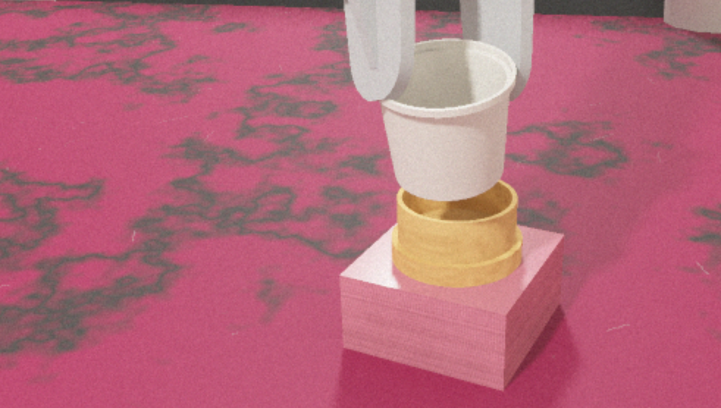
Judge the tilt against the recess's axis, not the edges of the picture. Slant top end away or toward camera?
away

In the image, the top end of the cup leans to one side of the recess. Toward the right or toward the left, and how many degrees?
Toward the left, 3°

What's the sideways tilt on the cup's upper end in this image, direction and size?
Left, 3°

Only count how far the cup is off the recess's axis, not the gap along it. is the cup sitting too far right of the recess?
no

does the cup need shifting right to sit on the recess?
yes

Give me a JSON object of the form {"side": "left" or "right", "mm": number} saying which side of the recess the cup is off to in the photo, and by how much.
{"side": "left", "mm": 2.3}

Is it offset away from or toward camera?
Toward

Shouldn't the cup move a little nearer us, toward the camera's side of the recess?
No

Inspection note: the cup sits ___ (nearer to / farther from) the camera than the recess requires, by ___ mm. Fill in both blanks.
Nearer to, 11.4 mm
